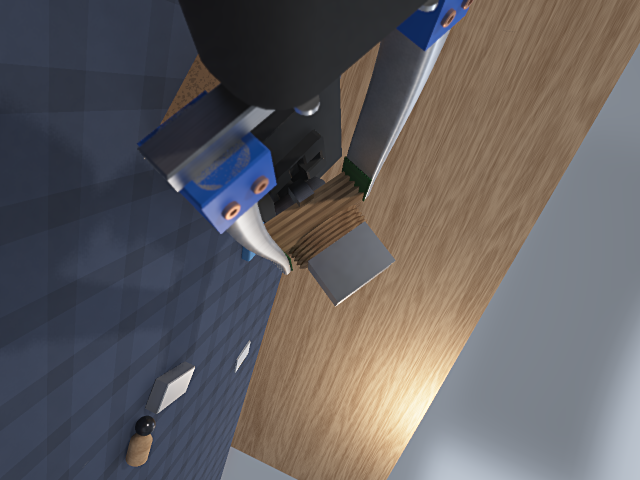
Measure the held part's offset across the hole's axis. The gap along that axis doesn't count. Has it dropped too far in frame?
Yes
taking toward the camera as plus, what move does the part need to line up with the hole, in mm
+4.3 mm
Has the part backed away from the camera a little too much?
Yes
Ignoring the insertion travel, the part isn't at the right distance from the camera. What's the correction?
Bring it closer to the camera.
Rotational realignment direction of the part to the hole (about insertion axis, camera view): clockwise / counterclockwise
counterclockwise
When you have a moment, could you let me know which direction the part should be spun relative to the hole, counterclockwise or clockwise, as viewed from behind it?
Counterclockwise
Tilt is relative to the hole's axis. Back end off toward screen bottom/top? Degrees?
Toward screen bottom, 9°
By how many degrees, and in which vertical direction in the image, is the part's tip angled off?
9° up
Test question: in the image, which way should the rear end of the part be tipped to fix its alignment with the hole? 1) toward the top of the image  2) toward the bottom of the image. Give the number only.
1
